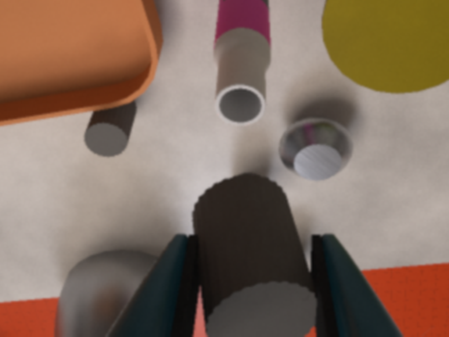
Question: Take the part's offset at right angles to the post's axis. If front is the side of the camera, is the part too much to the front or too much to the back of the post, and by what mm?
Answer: Too much to the front, 9.6 mm.

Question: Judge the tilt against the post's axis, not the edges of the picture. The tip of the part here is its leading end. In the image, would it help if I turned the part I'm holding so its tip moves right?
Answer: Yes

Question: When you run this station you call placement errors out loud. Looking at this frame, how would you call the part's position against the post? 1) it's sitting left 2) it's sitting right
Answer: 2
